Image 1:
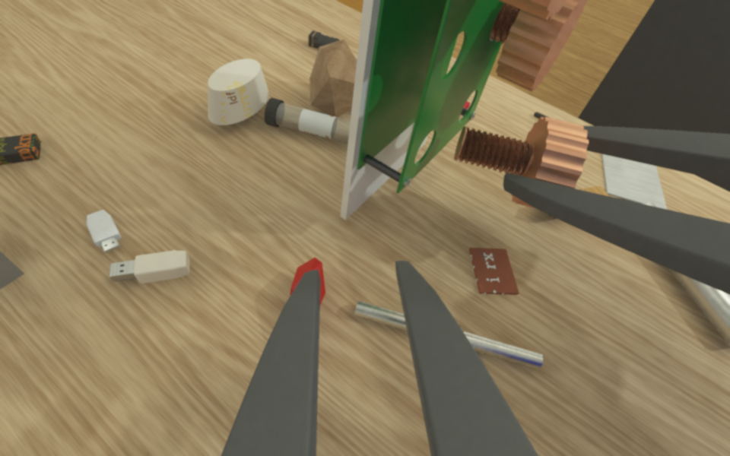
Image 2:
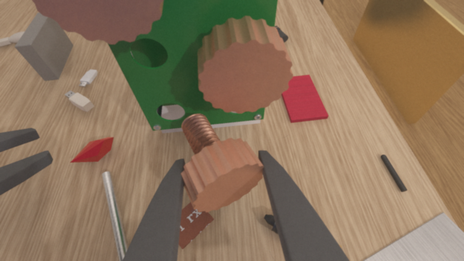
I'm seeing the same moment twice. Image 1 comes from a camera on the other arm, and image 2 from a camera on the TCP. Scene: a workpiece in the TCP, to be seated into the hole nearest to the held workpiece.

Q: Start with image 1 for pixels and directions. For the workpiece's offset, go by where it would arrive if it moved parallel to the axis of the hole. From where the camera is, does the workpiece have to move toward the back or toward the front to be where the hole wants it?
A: front

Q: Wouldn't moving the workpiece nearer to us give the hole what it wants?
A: Yes

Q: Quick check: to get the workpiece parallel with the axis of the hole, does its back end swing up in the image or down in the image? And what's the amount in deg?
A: 14° down

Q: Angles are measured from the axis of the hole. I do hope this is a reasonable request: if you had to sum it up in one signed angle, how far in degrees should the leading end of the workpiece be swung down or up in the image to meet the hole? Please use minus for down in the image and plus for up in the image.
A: +14°

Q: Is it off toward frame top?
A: Yes

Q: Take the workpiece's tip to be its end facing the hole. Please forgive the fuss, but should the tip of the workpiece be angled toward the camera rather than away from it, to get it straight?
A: No

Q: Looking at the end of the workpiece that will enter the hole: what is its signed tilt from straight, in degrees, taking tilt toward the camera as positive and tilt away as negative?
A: 17°
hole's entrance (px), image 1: (425, 147)
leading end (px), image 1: (459, 143)
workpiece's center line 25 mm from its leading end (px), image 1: (503, 154)
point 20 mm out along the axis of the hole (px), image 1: (458, 165)
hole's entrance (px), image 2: (170, 112)
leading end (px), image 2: (193, 122)
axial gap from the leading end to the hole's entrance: 12 mm
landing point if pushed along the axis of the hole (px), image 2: (193, 110)
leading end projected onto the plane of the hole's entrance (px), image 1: (440, 133)

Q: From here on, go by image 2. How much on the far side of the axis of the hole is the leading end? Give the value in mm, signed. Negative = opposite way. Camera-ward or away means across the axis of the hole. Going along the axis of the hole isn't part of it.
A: -3
